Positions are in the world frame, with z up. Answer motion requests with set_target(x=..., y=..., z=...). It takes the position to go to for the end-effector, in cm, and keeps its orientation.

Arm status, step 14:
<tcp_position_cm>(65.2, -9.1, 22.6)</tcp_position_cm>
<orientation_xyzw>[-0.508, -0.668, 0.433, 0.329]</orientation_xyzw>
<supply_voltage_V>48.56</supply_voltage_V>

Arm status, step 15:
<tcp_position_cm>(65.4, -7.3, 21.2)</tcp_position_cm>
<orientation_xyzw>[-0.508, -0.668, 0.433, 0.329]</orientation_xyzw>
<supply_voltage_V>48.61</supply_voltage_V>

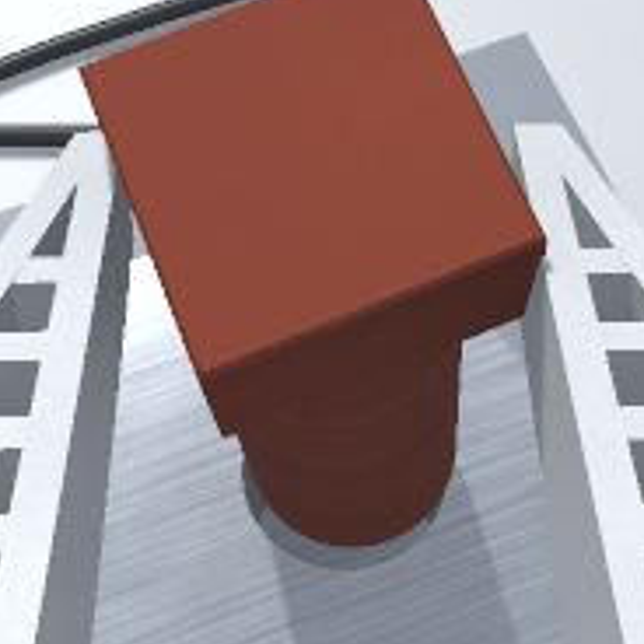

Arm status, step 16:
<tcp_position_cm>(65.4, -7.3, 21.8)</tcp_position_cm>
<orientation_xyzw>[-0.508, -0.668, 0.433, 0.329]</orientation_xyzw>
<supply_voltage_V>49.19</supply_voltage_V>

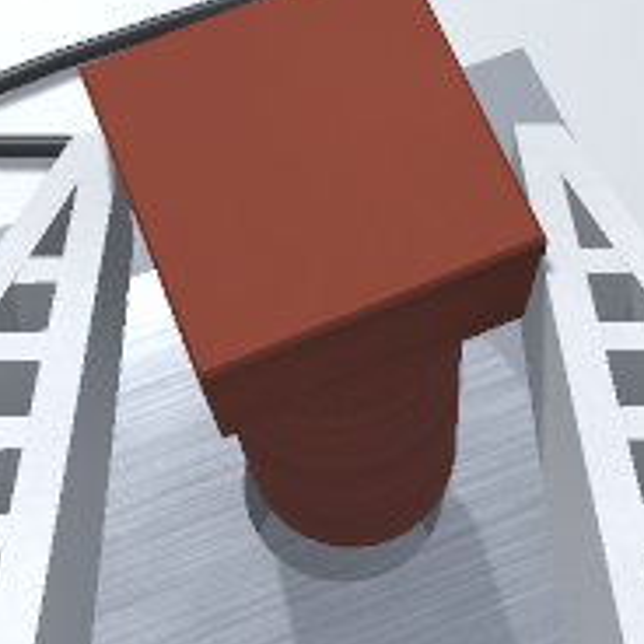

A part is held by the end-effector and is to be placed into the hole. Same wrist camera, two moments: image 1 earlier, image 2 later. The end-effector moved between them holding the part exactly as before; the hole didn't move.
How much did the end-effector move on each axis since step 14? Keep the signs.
(0.2, 1.8, -0.8)
